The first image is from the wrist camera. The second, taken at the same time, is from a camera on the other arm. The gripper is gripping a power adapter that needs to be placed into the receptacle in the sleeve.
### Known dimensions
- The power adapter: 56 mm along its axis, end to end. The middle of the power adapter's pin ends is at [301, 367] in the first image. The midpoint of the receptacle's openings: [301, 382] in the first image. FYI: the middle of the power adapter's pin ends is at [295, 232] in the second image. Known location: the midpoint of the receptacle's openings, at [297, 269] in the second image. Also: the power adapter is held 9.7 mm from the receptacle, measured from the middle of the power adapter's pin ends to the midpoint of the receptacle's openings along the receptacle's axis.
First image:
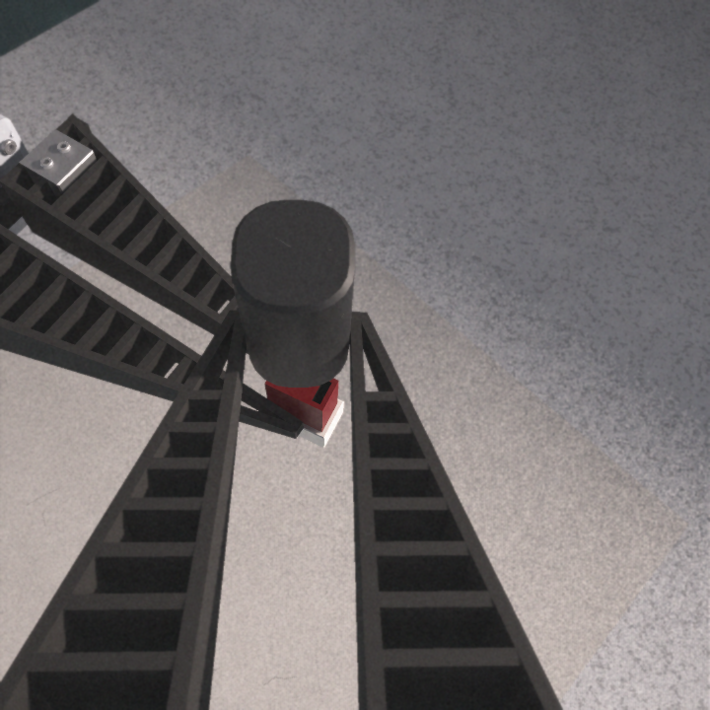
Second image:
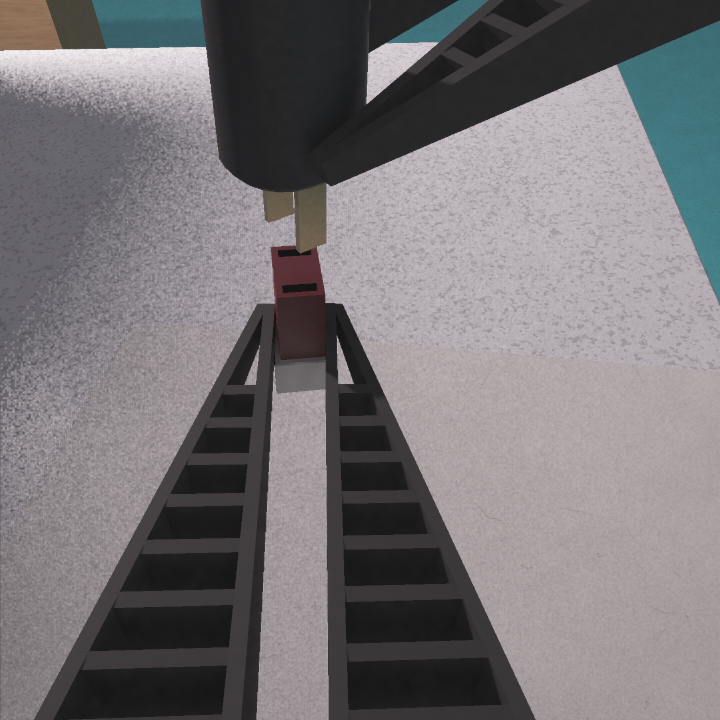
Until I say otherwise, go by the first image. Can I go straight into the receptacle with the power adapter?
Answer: Not yet. Twist the power adapter 26.4 deg clockwise, as seen from its back end. Then push it straight in.
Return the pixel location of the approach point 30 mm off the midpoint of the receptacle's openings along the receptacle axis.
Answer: [299, 334]
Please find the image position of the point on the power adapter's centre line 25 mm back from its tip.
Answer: [298, 324]
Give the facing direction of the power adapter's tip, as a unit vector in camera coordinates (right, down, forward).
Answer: [-0.04, 0.43, 0.90]
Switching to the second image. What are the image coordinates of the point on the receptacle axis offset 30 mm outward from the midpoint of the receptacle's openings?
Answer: [292, 142]
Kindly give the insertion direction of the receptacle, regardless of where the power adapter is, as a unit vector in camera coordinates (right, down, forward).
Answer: [-0.03, 0.71, 0.70]
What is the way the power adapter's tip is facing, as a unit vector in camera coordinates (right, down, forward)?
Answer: [-0.03, 0.71, 0.70]
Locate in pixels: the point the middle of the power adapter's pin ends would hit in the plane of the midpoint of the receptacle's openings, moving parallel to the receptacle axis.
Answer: [296, 269]
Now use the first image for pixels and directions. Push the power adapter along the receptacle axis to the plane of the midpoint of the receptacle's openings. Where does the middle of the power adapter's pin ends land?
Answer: [302, 381]
